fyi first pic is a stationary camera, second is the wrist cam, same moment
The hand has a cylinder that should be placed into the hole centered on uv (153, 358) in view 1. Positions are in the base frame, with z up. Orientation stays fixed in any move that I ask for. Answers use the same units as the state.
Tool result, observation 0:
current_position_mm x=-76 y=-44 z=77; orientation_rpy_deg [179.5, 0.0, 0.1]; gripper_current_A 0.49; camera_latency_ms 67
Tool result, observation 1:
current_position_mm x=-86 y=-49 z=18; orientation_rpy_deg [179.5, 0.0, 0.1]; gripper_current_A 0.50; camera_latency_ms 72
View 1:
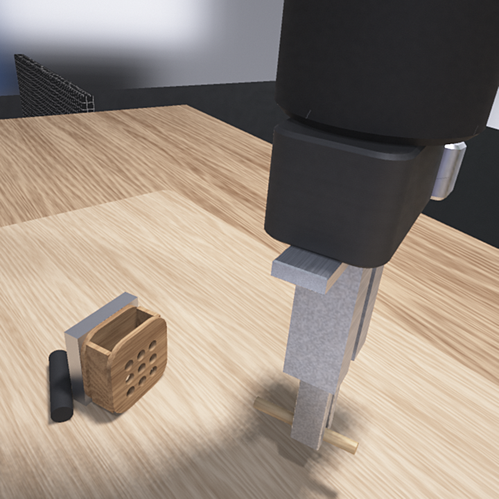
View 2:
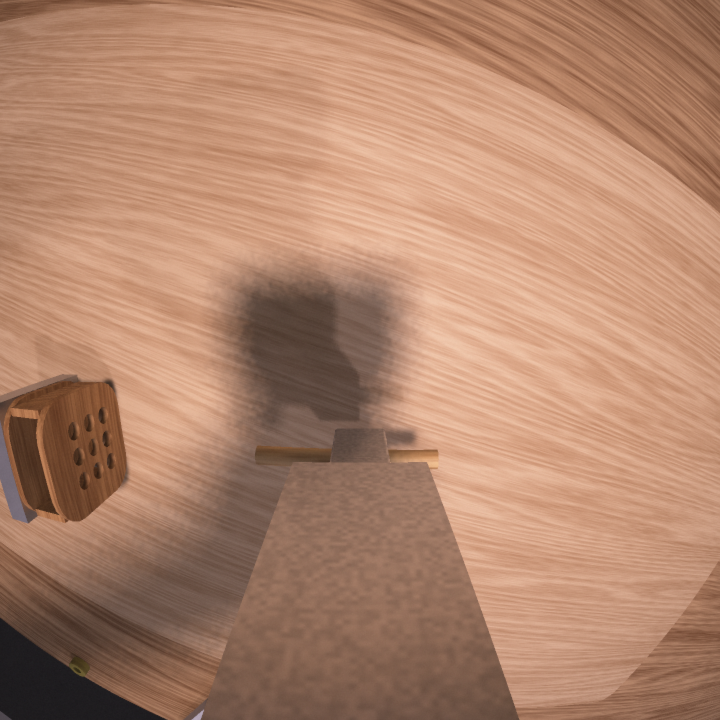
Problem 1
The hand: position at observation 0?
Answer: x=-76 y=-44 z=77
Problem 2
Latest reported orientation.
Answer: [179.5, 0.0, 0.1]
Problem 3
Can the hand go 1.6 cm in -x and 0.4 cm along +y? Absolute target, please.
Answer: x=-102 y=-45 z=18
